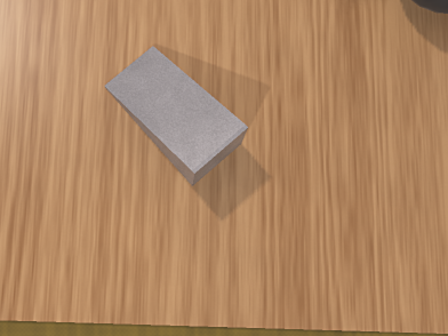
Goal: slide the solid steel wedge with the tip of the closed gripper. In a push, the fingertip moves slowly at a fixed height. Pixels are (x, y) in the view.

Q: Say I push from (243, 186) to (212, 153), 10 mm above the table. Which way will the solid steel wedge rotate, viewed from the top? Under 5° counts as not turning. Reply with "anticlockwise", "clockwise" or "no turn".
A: no turn
